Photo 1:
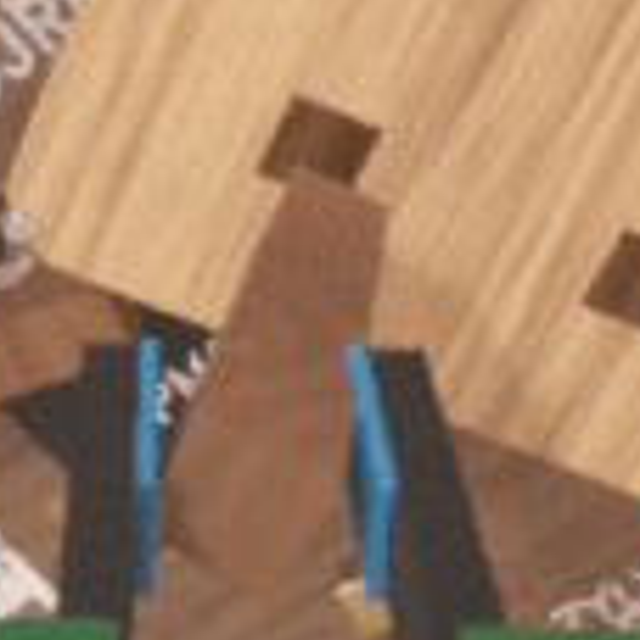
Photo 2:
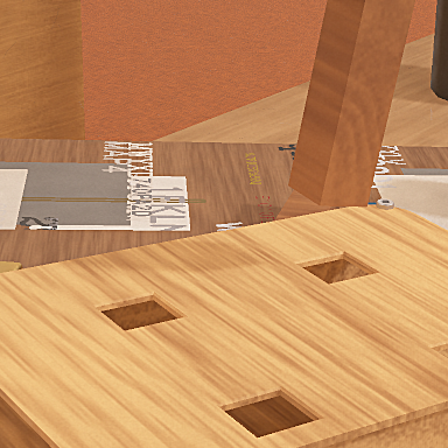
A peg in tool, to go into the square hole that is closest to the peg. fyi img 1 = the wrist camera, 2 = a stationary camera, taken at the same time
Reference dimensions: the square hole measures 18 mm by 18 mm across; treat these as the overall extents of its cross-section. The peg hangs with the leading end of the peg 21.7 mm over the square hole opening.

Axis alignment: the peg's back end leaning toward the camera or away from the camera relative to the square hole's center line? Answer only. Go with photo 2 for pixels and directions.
away
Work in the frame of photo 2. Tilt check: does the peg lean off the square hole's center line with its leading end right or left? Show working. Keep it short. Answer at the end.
Leading end at x=327, y=196
50 mm back along its center line: x=364, y=32
If it were straight, that would be at x=335, y=30
The difference has a component of 28.4 px right
At about 3.5 px/mm, that's 28.4 / 3.5 = 8.1 mm
Its back end leans asin(8.1 / 50) = 9° that way, so its leading end points left
Answer: left
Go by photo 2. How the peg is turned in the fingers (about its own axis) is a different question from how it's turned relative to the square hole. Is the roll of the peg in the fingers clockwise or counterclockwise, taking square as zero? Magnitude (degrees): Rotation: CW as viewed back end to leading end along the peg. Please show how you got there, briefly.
Across its leading end, its midline runs from x=303, y=195 to x=350, y=196
Square in the fingers, that would run from x=311, y=199 to x=342, y=192
So it's rolled about 23° clockwise
Answer: clockwise, 23°
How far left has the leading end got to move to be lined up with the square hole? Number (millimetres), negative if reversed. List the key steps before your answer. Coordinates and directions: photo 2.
Leading end at x=327, y=196, square hole at x=336, y=267
Gap along the axis ≈ 21.7 mm
Pushed straight in, it lands at x=324, y=262
Its miss has a component of 12.5 px left
Scale that way ≈ 3.26 px/mm
Offset = 12.5 / 3.26 = 3.8 mm
Answer: -3.8
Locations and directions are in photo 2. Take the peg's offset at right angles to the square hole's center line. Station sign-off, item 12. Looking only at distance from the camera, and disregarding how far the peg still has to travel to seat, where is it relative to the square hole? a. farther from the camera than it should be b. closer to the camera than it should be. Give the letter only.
a
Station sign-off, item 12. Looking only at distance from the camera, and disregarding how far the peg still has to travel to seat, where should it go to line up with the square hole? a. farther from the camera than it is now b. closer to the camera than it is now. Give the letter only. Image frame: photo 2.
b
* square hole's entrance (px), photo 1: x=319, y=154
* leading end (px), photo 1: x=321, y=227
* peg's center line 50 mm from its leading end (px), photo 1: x=286, y=344
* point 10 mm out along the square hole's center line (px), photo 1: x=321, y=175
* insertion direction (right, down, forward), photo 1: [0.06, -0.35, 0.94]
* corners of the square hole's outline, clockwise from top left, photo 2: x=295, y=262, x=343, y=252, x=377, y=271, x=329, y=283
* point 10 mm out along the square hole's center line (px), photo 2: x=338, y=236
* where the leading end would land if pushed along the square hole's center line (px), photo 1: x=316, y=178
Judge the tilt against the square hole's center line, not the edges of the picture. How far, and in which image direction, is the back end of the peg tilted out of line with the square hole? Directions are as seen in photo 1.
8° to the left
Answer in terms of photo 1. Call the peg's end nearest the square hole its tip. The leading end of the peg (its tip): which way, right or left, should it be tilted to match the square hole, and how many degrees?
Left, 8°
